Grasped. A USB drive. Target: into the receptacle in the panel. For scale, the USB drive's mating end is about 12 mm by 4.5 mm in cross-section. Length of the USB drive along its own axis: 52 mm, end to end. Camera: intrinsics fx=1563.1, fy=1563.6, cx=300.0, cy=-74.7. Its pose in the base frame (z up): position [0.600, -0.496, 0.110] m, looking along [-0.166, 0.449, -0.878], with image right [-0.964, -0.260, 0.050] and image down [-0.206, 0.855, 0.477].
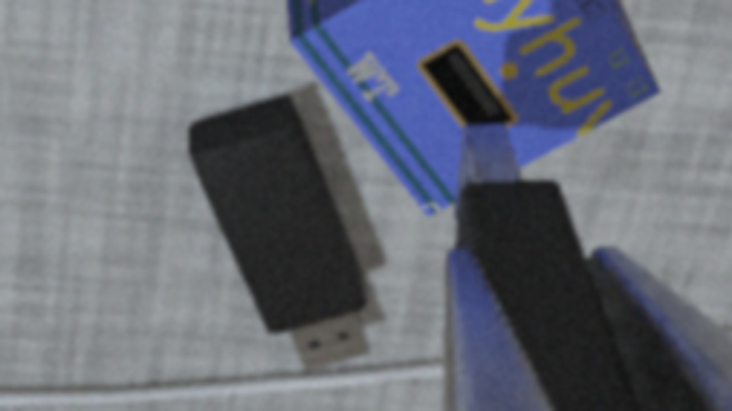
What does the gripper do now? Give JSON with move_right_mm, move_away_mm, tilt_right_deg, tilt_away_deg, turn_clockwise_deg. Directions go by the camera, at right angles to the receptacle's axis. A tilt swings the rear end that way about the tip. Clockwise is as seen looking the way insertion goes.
{"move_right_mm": 0.8, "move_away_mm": -1.3, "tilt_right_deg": -2, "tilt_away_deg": -2, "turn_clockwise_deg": -34}
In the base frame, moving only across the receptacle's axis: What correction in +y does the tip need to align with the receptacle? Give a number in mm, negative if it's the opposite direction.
-2
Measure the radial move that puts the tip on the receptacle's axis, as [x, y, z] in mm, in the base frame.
[-0.1, -1.6, 0.0]
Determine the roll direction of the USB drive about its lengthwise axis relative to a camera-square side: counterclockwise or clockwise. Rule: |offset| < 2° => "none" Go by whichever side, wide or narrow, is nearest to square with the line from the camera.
clockwise
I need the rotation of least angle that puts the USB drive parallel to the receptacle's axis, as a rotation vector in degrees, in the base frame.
[1, 3, 0]
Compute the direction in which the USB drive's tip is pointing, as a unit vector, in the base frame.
[0.05, -0.02, -1.00]
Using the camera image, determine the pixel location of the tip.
(478, 170)
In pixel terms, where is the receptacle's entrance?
(467, 91)
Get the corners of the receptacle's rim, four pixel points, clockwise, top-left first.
(420, 63), (458, 42), (513, 119), (476, 139)
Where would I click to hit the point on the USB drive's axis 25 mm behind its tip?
(531, 348)
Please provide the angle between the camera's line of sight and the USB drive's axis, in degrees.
41°
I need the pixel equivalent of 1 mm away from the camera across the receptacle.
7.5
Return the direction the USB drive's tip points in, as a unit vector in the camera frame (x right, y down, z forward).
[-0.09, -0.50, 0.86]
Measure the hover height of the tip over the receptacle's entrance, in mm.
12 mm
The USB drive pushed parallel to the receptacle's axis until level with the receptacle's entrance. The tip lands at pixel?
(462, 103)
